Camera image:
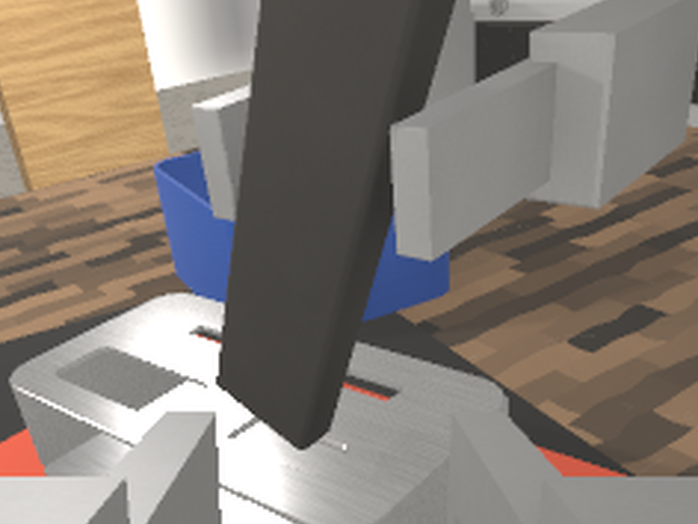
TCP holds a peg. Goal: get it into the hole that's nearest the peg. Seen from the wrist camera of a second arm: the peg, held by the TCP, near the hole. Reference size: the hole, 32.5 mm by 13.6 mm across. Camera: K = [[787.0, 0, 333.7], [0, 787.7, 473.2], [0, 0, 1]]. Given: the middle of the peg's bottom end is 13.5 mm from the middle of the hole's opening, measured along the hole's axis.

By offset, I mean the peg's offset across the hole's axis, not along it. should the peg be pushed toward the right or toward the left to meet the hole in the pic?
toward the right
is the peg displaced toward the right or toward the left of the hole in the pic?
toward the left
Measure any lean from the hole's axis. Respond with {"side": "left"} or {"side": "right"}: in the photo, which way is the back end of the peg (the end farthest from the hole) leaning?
{"side": "right"}
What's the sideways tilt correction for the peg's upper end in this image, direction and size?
Left, 14°
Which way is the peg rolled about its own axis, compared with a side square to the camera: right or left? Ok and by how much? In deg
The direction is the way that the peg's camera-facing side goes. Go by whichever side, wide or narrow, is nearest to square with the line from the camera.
34 degrees left
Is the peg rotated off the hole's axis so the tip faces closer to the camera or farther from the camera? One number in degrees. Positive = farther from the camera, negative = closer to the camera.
17
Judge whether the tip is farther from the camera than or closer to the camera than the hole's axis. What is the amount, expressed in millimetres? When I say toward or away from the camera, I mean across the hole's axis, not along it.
2 mm closer
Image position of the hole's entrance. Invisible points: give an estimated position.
(286, 442)
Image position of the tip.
(272, 405)
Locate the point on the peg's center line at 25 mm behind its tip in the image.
(287, 333)
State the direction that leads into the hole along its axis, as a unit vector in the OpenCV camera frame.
[0.09, 0.80, 0.59]
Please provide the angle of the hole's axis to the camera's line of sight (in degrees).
56
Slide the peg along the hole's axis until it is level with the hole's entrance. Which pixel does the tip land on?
(279, 447)
